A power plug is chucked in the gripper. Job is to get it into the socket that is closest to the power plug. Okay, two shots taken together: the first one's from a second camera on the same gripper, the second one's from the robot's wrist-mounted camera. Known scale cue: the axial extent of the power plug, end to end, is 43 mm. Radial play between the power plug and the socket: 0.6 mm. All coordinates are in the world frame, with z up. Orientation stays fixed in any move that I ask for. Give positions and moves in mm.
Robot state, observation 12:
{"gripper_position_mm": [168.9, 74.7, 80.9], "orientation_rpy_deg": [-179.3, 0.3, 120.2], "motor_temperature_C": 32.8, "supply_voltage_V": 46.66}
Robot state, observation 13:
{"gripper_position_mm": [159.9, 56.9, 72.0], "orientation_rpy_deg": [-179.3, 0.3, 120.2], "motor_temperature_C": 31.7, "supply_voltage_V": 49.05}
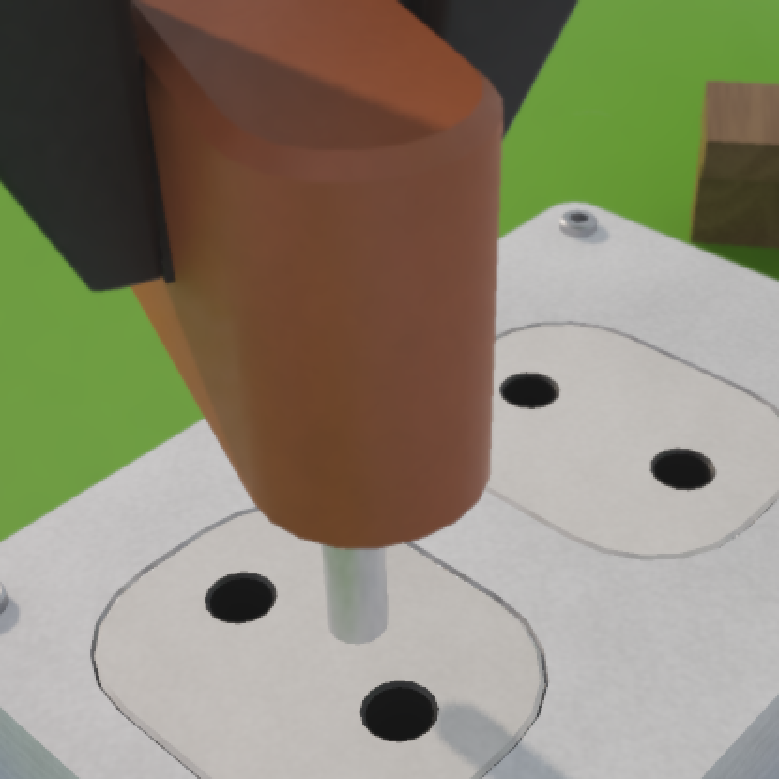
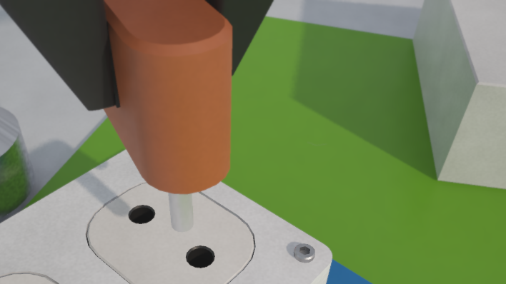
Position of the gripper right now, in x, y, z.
[159.9, 56.9, 72.0]

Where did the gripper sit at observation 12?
[168.9, 74.7, 80.9]

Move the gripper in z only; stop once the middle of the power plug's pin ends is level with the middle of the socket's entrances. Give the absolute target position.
[159.9, 56.9, 59.9]
